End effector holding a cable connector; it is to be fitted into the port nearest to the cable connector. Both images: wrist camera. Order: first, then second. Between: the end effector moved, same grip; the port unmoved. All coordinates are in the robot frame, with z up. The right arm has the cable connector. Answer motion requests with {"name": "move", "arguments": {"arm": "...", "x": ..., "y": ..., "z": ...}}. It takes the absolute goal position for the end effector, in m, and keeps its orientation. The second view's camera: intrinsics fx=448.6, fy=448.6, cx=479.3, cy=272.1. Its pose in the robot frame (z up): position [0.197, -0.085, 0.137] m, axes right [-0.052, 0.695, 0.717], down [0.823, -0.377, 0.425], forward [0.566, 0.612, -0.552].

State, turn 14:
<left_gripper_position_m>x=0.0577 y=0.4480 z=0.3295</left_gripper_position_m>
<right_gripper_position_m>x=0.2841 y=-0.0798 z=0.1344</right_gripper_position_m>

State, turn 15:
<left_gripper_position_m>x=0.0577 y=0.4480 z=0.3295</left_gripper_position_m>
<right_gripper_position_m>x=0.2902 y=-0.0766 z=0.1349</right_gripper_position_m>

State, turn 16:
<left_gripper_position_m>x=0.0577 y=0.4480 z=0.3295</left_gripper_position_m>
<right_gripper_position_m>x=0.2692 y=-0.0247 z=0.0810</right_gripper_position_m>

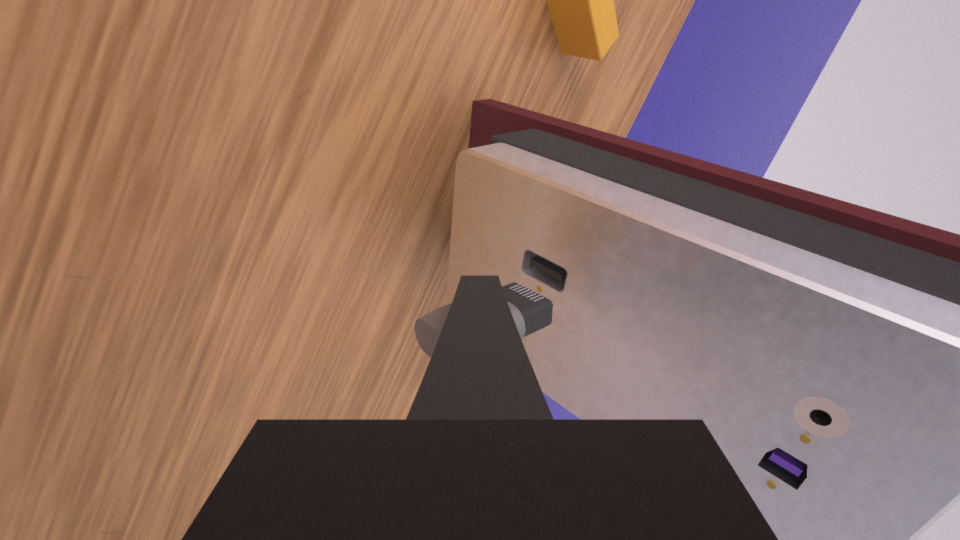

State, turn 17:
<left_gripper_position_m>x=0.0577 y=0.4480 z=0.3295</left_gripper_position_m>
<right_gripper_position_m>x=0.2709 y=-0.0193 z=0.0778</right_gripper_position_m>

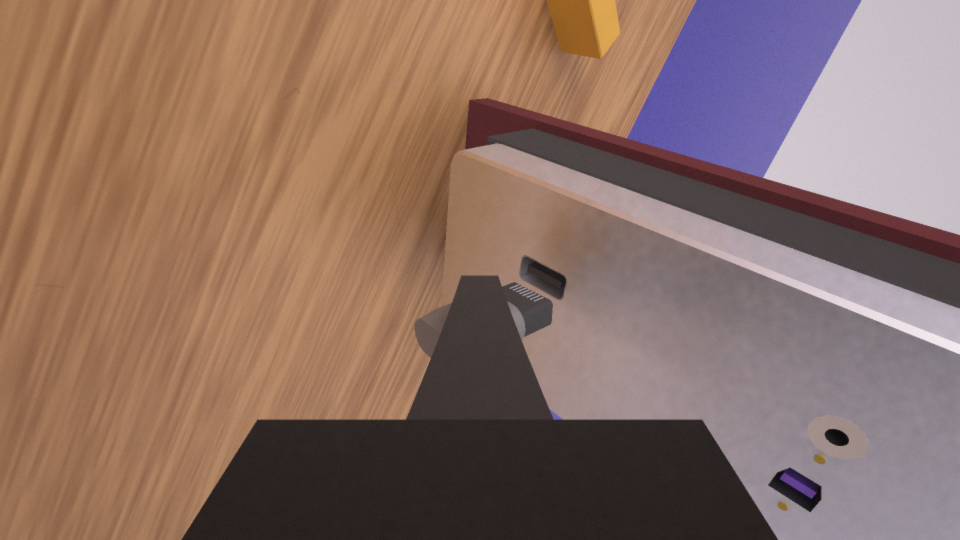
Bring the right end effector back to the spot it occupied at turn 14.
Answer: {"name": "move", "arguments": {"arm": "right", "x": 0.2841, "y": -0.0798, "z": 0.1344}}
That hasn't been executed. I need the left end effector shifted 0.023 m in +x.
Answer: {"name": "move", "arguments": {"arm": "left", "x": 0.0807, "y": 0.4480, "z": 0.3295}}
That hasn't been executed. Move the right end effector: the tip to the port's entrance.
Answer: {"name": "move", "arguments": {"arm": "right", "x": 0.2716, "y": -0.0070, "z": 0.0719}}
